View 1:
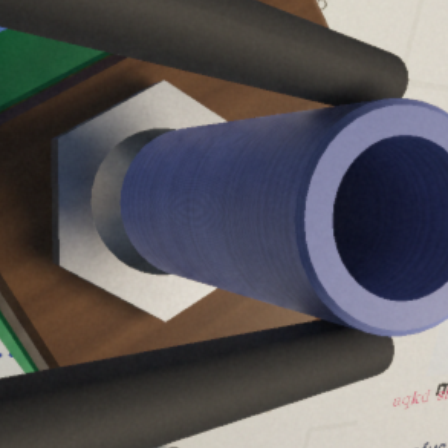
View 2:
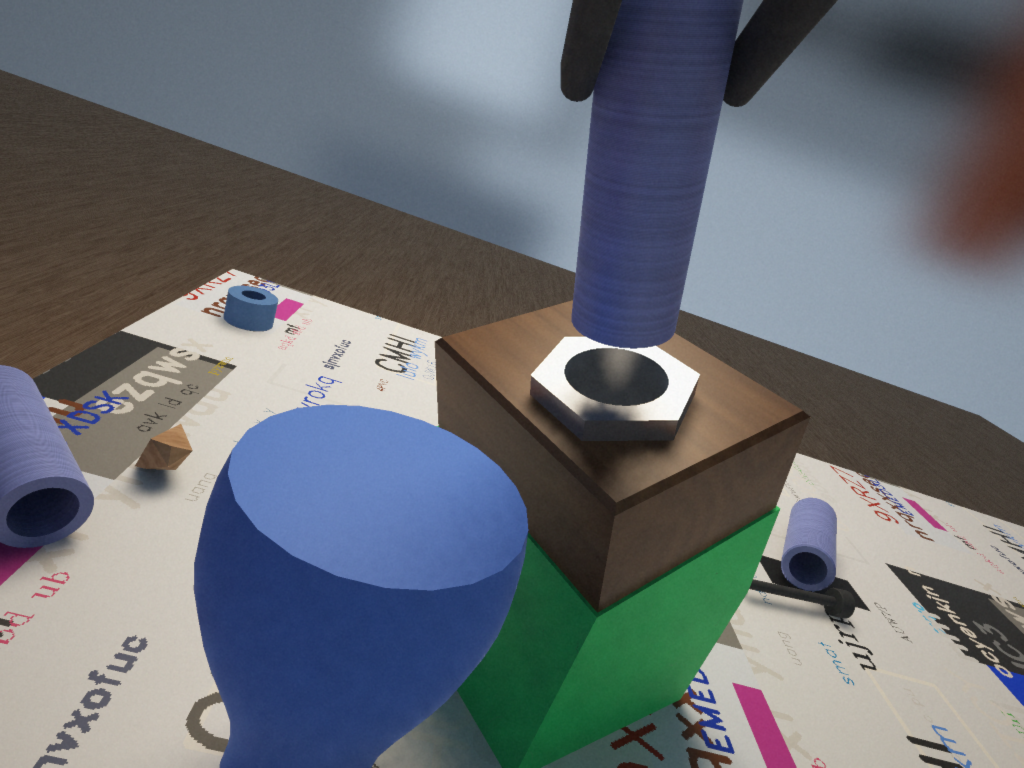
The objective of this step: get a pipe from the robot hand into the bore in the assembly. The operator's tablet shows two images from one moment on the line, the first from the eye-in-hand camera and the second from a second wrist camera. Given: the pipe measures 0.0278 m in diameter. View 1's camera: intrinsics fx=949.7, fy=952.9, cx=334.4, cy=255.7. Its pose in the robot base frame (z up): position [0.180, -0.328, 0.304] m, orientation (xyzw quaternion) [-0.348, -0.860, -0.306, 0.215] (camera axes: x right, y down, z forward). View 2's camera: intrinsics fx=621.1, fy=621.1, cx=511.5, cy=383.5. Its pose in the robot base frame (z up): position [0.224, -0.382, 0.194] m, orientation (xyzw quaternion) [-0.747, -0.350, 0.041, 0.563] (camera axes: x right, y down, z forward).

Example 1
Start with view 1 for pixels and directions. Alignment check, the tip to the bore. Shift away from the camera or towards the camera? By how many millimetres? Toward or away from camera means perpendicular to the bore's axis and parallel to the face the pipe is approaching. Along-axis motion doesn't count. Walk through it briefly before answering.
View 1: tip at (194, 203), bore at (165, 202)
View 2: tip at (622, 322), bore at (616, 374)
Let g be the gap along the axis, d the offset away from view 1's camera, and s the offset downward in view 1
s ≈ -0.2 mm
In view 1 it looks 5.3 mm out along the axis: 0.29 g + 0.96 d = 5.3
In view 2 it looks 14.3 mm out along the axis: 0.84 g + 0.53 d + 0.11 s = 14.3
Solving: g = 16.8 mm, d = 0.5 mm
Answer: Towards, 0.5 mm
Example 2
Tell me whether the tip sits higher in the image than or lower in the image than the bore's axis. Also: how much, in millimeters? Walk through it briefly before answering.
Tip at (194, 203), bore at (165, 202)
Gap along the axis ≈ 16.8 mm
Pushed straight in, it lands at (167, 201)
Its miss has a component of 1.2 px up in the image
Scale that way ≈ 4.96 px/mm
Offset = 1.2 / 4.96 = 0.2 mm
Answer: Higher, 0.2 mm
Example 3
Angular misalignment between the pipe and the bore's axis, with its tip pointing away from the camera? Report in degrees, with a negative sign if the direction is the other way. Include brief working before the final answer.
Tip at (194, 203)
50 mm back along its center line: (310, 211)
If it were straight, that would be at (309, 211)
The difference has a component of 1.0 px away from the camera
At about 6.44 px/mm, that's 1.0 / 6.44 = 0.2 mm
Its back end leans asin(0.2 / 50) = 0° that way
Answer: 0
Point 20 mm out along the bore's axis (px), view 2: (625, 312)
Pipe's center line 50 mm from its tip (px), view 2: (652, 125)
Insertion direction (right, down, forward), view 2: [-0.03, 0.82, 0.57]
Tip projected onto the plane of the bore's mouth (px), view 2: (615, 373)
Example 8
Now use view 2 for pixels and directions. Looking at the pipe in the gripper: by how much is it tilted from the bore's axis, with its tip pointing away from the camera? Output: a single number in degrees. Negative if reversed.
0
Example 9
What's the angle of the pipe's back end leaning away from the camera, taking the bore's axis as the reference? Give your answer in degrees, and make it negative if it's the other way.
0
